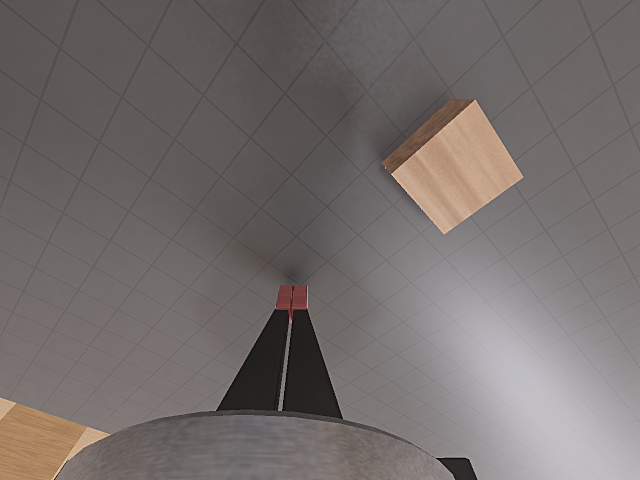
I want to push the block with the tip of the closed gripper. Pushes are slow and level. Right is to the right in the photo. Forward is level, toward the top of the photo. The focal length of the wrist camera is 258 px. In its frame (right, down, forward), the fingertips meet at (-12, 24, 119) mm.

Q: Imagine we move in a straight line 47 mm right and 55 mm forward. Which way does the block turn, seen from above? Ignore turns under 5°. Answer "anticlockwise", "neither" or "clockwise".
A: clockwise

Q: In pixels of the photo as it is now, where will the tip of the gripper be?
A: (418, 172)

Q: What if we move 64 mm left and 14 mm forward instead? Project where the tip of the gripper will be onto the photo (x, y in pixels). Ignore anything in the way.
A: (144, 268)

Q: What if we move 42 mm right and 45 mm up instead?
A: (417, 390)

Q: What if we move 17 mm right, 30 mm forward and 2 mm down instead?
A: (332, 232)
